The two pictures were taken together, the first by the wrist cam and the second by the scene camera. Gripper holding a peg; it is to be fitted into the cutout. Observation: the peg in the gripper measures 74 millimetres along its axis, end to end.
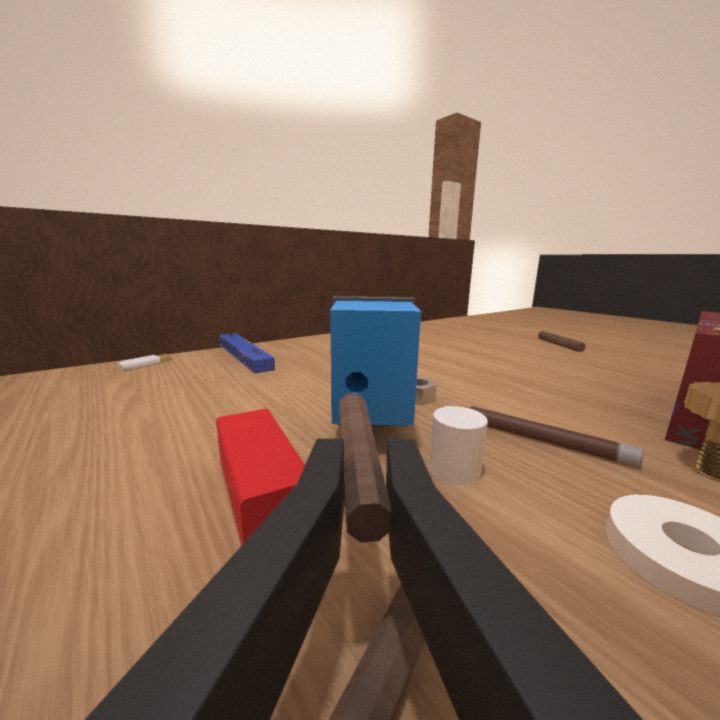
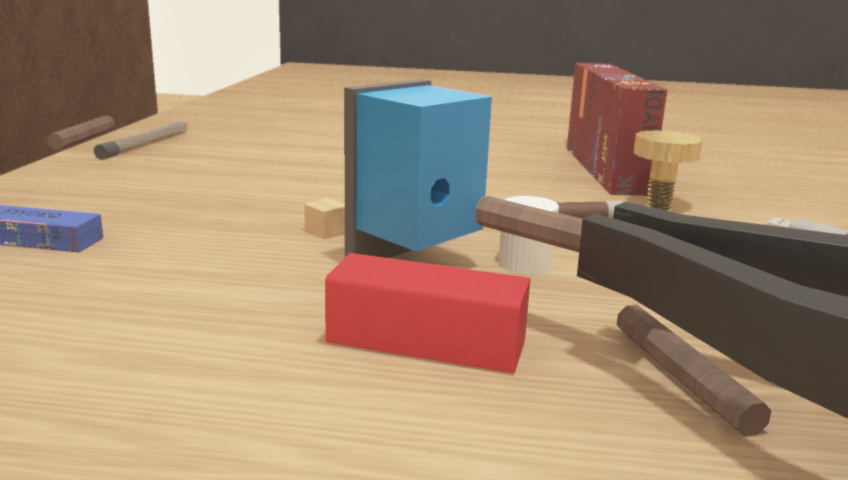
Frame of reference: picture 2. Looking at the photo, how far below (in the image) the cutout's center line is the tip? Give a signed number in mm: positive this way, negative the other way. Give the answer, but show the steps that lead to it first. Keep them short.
Tip at x=483, y=210, cutout at x=440, y=192
Gap along the axis ≈ 25.7 mm
Pushed straight in, it lands at x=437, y=196
Its miss has a component of 4.9 px down in the image
Scale that way ≈ 2.32 px/mm
Offset = 4.9 / 2.32 = 2.1 mm
So: 2.1
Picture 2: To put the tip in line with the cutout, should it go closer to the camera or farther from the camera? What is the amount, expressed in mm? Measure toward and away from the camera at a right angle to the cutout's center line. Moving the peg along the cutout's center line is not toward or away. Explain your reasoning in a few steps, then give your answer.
Picture 2: tip at x=483, y=210, cutout at x=440, y=192
Picture 1: tip at x=352, y=405, cutout at x=356, y=382
Let g be the gap along the axis, d the offset away from picture 2's camera, and s the offset downward in picture 2
s ≈ 2.1 mm
In picture 2 it looks 19.1 mm out along the axis: 0.76 g + 0.65 d = 19.1
In picture 1 it looks -1.4 mm across the axis (right is positive): 0.95 d - 0.32 s = -1.4
Solving: g = 25.8 mm, d = -0.8 mm
So: 0.8 mm farther
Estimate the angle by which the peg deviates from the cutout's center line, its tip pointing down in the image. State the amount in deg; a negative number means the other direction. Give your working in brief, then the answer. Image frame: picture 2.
Tip at x=483, y=210
30 mm back along its center line: x=547, y=227
If it were straight, that would be at x=543, y=228
The difference has a component of 2.9 px up in the image
At about 2.6 px/mm, that's 2.9 / 2.6 = 1.1 mm
Its tail end leans asin(1.1 / 30) = 2° that way, so its tip points down in the image
So: 2
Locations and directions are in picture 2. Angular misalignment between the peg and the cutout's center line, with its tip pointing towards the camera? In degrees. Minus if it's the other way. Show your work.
Tip at x=483, y=210
30 mm back along its center line: x=547, y=227
If it were straight, that would be at x=543, y=228
The difference has a component of 3.7 px farther from the camera
At about 1.38 px/mm, that's 3.7 / 1.38 = 2.7 mm
Its tail end leans asin(2.7 / 30) = 5° that way, so its tip points closer to the camera
So: 5
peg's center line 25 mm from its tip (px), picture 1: x=356, y=431
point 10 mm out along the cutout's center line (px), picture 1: x=356, y=389
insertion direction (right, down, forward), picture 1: [0.02, -0.28, 0.96]
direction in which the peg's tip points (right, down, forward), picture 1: [-0.08, -0.28, 0.96]
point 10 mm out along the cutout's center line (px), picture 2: x=457, y=197
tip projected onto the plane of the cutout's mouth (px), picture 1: x=354, y=385
